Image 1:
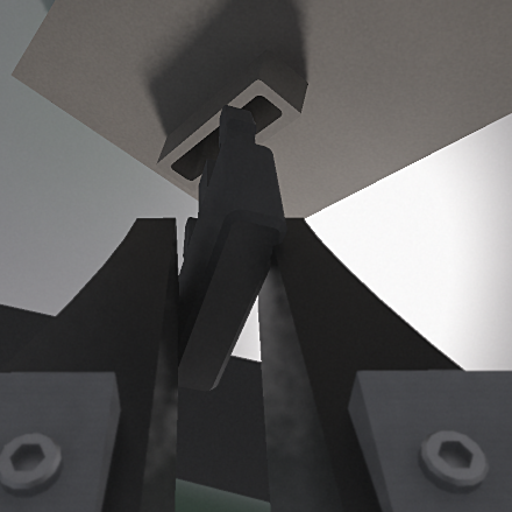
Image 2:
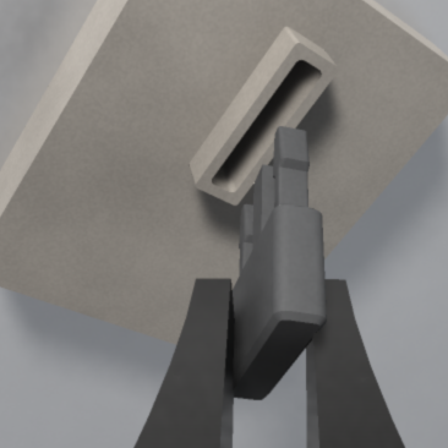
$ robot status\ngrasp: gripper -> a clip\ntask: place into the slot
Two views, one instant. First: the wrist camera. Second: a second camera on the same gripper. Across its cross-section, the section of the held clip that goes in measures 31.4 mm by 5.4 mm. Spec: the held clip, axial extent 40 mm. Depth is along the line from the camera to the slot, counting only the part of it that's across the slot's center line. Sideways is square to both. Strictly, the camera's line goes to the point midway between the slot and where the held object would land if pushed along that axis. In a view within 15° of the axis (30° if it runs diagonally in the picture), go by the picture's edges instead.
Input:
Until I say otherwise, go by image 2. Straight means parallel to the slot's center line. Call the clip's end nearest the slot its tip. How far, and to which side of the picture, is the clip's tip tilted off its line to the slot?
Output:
20° to the right
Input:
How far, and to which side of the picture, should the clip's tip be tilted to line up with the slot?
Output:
20° to the left
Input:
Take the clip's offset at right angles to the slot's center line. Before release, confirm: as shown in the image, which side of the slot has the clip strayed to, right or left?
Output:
Left
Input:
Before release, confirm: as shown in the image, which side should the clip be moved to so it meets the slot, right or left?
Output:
Right
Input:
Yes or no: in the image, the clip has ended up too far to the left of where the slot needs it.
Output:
Yes
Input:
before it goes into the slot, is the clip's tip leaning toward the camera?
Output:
yes
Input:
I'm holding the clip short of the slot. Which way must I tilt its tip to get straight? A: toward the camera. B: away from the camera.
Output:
B
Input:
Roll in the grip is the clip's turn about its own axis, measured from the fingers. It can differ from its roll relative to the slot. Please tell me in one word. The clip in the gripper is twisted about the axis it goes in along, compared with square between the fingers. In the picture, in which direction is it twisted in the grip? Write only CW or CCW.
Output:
CW
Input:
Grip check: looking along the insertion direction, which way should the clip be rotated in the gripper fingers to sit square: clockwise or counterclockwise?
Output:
Counterclockwise
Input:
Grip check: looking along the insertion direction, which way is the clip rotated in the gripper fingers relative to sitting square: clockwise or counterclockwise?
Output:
Clockwise
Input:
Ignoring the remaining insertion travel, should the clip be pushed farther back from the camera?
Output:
No.
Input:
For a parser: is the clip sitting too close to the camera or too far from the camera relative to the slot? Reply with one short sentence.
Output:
It is too far from the camera.
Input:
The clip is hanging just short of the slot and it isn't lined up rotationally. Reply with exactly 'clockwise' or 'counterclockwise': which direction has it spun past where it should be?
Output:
counterclockwise
